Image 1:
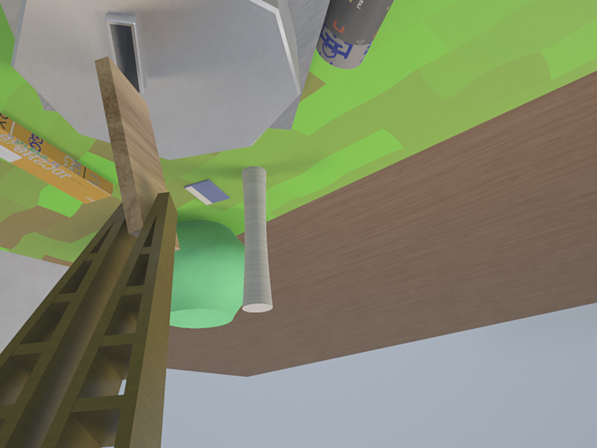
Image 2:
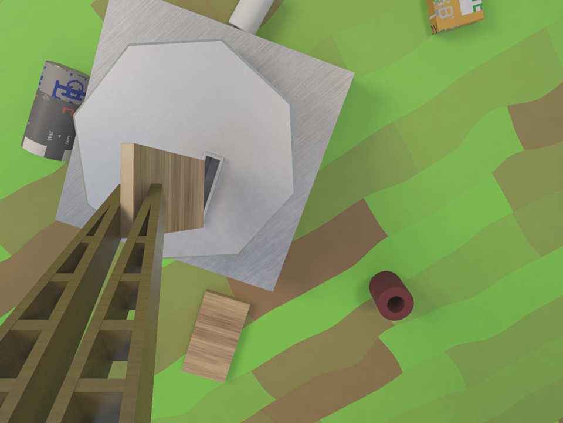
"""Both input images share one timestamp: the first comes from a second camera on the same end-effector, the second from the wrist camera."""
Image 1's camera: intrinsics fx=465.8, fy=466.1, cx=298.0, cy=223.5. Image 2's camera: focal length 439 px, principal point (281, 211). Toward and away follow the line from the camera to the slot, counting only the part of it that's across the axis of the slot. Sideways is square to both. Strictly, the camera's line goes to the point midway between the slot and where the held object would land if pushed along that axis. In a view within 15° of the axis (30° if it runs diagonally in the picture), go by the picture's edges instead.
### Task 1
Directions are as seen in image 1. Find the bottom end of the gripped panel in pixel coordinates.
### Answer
(122, 83)

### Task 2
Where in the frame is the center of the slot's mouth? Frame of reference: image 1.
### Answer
(126, 61)

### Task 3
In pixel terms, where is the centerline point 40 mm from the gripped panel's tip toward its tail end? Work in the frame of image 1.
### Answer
(144, 184)

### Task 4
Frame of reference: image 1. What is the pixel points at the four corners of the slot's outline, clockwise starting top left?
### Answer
(109, 23), (130, 26), (139, 92), (121, 91)

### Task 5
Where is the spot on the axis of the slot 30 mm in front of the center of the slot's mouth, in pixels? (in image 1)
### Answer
(117, 126)

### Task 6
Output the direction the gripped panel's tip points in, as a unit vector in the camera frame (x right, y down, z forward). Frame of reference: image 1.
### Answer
[-0.28, -0.92, 0.27]

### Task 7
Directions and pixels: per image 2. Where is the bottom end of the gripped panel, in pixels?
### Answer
(199, 194)

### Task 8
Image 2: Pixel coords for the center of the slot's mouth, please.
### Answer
(203, 189)

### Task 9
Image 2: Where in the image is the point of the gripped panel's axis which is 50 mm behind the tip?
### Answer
(143, 191)

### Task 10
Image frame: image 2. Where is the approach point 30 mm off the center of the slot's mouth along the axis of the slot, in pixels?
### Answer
(190, 202)

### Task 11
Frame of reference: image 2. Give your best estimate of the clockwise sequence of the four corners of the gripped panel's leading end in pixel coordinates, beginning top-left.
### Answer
(194, 160), (204, 160), (203, 227), (193, 227)

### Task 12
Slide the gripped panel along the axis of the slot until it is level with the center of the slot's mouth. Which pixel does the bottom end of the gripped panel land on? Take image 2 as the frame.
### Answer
(203, 189)

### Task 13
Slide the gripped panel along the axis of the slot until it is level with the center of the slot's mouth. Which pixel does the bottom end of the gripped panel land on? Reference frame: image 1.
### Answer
(125, 61)

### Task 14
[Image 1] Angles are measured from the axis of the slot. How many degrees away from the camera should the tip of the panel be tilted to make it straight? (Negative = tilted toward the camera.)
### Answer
4°

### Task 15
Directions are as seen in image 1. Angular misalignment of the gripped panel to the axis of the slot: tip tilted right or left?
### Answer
Left

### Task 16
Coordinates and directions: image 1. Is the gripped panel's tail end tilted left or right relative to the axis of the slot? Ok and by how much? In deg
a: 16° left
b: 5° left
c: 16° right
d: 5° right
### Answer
c

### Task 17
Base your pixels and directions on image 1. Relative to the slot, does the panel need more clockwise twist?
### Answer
Yes.

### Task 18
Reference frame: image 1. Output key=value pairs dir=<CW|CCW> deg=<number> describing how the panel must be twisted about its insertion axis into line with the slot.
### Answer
dir=CW deg=20

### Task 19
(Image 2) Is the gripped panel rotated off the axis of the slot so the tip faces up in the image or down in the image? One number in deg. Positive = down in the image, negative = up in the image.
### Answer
11

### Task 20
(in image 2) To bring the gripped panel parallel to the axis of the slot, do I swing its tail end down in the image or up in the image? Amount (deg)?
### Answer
Down, 11°
